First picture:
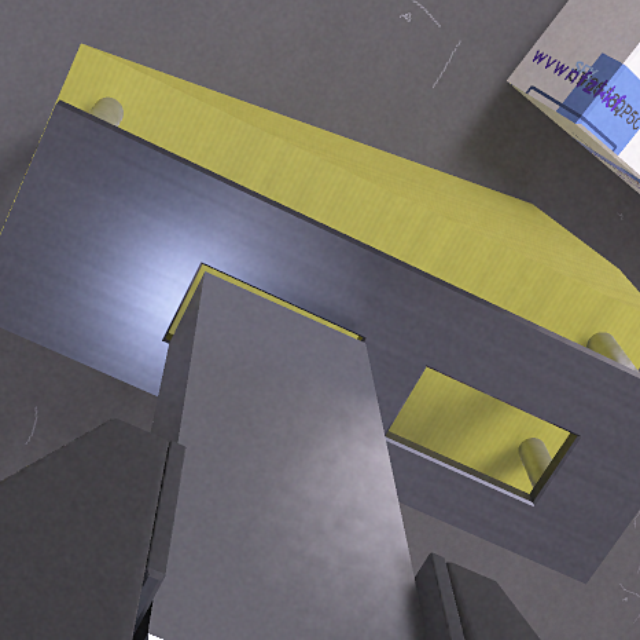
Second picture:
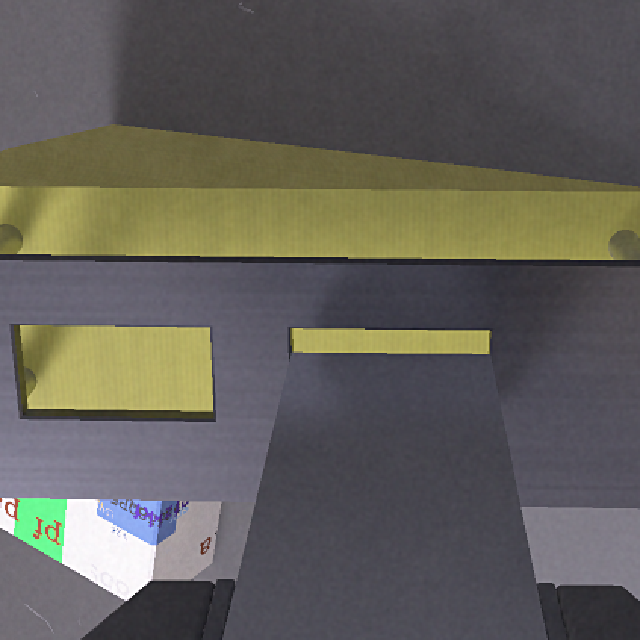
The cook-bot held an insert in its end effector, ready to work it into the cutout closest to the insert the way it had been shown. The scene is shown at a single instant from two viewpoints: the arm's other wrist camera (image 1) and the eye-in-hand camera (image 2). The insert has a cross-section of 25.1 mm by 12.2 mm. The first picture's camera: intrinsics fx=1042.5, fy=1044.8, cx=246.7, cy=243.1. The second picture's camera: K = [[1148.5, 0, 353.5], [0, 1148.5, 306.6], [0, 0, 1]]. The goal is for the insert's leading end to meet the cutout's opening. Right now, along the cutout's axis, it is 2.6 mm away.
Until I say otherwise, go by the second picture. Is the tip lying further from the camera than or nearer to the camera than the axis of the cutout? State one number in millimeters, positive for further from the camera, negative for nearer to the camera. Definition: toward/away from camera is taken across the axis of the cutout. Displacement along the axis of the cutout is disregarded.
1.2
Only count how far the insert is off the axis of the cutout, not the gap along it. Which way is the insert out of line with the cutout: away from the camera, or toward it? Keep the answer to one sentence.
It is out of line away from the camera.
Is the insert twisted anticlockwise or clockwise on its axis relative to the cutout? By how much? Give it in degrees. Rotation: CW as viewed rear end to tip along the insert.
0°
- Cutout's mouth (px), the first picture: (263, 339)
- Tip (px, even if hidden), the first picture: (267, 339)
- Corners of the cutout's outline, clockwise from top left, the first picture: (202, 265), (363, 338), (322, 409), (165, 339)
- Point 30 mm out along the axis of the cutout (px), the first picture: (261, 445)
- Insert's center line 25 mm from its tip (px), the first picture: (267, 427)
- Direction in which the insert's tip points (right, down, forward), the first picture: [0.02, -0.33, 0.94]
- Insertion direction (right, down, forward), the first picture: [0.02, -0.33, 0.94]
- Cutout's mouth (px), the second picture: (390, 377)
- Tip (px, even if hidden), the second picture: (390, 393)
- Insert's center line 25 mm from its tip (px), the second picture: (388, 486)
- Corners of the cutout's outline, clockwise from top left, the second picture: (291, 329), (491, 332), (487, 423), (292, 420)
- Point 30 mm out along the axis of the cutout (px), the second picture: (389, 486)
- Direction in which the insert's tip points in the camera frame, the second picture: [0.04, -0.33, 0.94]
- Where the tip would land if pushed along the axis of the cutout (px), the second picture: (390, 385)
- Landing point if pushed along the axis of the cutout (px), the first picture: (267, 332)
